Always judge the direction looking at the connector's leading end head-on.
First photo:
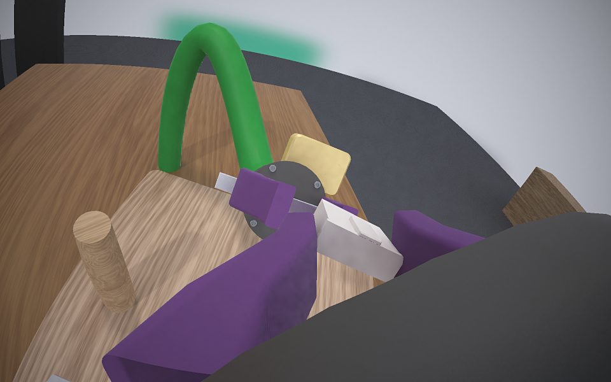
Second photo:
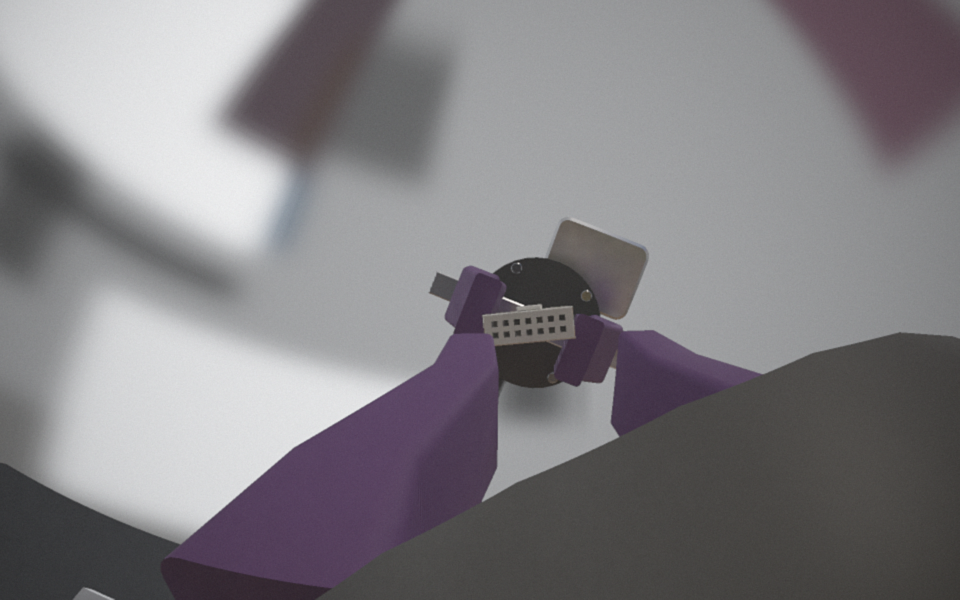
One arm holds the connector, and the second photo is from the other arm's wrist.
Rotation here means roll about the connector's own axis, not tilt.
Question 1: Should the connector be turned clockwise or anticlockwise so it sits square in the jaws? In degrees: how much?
28° clockwise
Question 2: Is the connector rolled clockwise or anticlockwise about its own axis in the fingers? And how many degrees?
28° anticlockwise
